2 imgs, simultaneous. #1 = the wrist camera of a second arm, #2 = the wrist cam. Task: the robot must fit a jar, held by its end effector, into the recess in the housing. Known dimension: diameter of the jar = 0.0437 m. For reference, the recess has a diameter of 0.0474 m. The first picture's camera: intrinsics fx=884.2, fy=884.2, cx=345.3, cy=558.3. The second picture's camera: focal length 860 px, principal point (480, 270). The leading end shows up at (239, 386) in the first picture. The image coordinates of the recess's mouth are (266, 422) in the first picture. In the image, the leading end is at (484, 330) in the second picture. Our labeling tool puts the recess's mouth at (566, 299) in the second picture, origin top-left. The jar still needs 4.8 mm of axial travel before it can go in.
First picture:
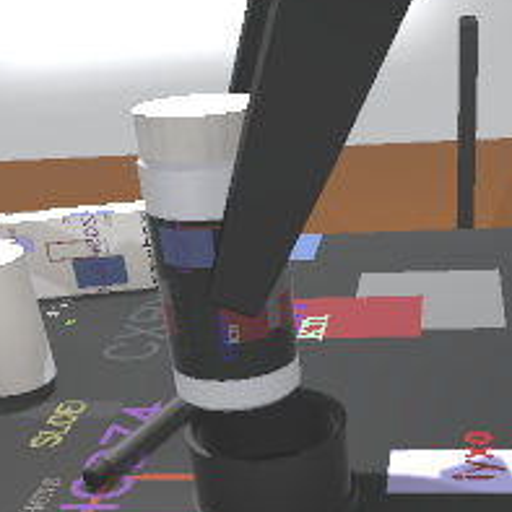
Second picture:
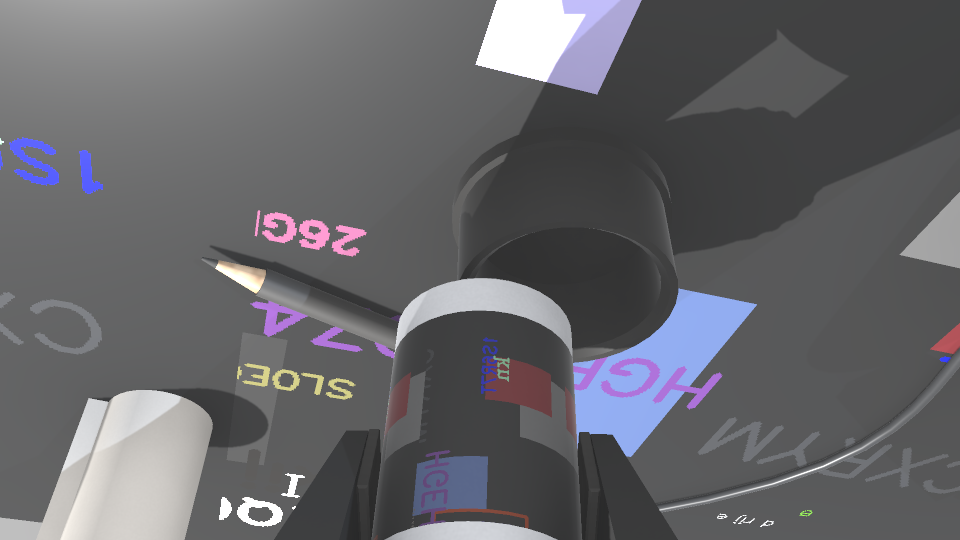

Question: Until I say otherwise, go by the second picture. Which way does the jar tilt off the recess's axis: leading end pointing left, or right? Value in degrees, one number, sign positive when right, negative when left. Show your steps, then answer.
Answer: Leading end at (484, 330)
50 mm back along its center line: (477, 513)
If it were straight, that would be at (482, 514)
The difference has a component of 4.7 px left
At about 4.65 px/mm, that's 4.7 / 4.65 = 1.0 mm
Its tail end leans asin(1.0 / 50) = 1° that way, so its leading end points right
Answer: 1
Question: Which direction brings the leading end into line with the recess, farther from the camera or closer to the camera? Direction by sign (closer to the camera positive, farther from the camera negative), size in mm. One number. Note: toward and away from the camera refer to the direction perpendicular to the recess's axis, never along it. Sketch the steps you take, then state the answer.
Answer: The second picture: leading end at (484, 330), recess at (566, 299)
The first picture: leading end at (239, 386), recess at (266, 422)
Let g be the gap along the axis, d the offset away from the second picture's camera, and s the offset to the right in the second picture
s ≈ -20.9 mm
In the second picture it looks 6.4 mm out along the axis: 0.77 g + 0.64 d + 0.04 s = 6.4
In the first picture it looks -7.7 mm across the axis (right is positive): -0.99 d + 0.1 s = -7.7
Solving: g = 4.7 mm, d = 5.7 mm
Answer: 5.7
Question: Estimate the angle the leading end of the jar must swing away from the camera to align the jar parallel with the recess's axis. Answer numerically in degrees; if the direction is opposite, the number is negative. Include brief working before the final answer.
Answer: Leading end at (484, 330)
50 mm back along its center line: (477, 513)
If it were straight, that would be at (482, 514)
The difference has a component of 1.4 px closer to the camera
At about 2.13 px/mm, that's 1.4 / 2.13 = 0.7 mm
Its tail end leans asin(0.7 / 50) = 1° that way, so its leading end points farther from the camera
Answer: -1
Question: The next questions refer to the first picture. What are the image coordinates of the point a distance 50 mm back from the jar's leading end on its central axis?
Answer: (220, 242)
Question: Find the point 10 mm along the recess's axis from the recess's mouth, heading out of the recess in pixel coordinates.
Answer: (262, 395)
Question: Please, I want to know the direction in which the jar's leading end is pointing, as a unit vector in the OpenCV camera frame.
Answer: [0.05, 0.82, 0.58]
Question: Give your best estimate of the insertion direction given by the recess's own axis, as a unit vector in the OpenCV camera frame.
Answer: [0.06, 0.80, 0.59]
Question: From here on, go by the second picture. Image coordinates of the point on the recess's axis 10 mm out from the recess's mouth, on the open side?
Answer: (568, 330)
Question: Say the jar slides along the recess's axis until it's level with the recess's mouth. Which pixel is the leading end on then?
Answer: (484, 315)
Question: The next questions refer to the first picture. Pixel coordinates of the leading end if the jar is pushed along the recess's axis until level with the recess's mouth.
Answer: (241, 398)
